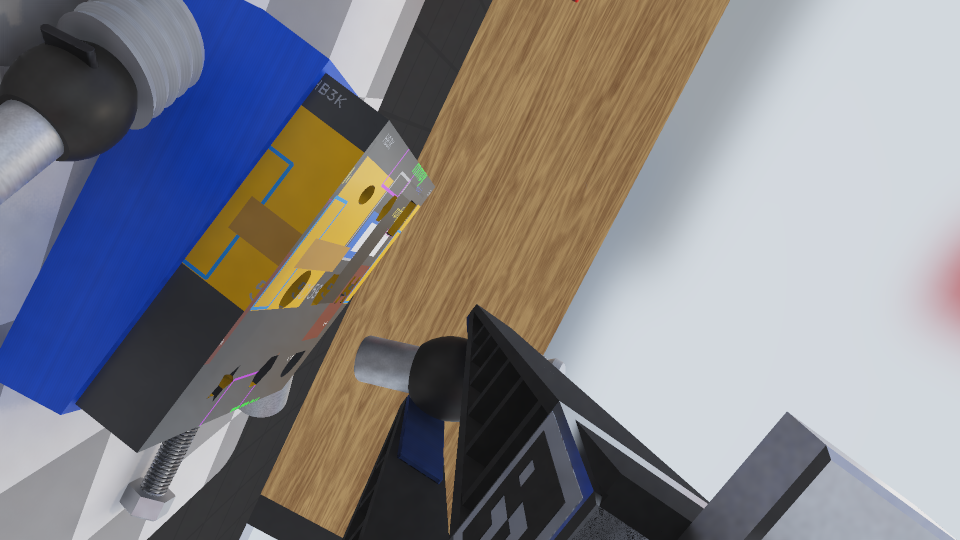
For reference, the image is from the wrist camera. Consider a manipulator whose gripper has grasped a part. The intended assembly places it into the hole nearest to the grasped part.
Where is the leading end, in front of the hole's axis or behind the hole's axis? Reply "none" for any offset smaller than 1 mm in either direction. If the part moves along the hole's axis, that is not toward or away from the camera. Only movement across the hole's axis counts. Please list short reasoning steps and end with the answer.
Leading end at (364, 357), hole at (295, 289)
Gap along the axis ≈ 25.7 mm
Pushed straight in, it lands at (280, 293)
Its miss has a component of 8.6 px toward the viewer
Scale that way ≈ 0.96 px/mm
Offset = 8.6 / 0.96 = 9.0 mm
So: In front
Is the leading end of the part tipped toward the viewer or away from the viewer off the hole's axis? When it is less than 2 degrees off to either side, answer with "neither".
Away
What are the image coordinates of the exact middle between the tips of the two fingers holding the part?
(455, 367)
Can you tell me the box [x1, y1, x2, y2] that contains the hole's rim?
[278, 270, 311, 308]
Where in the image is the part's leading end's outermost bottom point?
(357, 379)
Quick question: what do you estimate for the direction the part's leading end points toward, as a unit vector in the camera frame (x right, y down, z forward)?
[-0.95, -0.18, 0.24]
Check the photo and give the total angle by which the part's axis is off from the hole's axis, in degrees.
28 degrees
